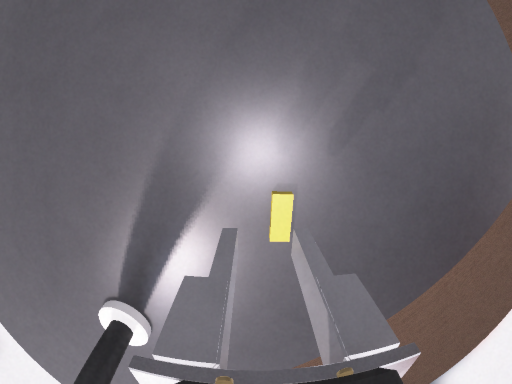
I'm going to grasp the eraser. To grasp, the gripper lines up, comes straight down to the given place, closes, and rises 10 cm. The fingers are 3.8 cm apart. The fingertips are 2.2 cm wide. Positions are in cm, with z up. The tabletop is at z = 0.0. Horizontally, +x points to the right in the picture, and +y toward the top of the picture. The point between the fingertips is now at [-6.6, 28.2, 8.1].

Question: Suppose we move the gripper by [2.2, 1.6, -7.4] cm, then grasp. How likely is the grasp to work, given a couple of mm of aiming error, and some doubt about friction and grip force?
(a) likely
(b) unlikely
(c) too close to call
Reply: a
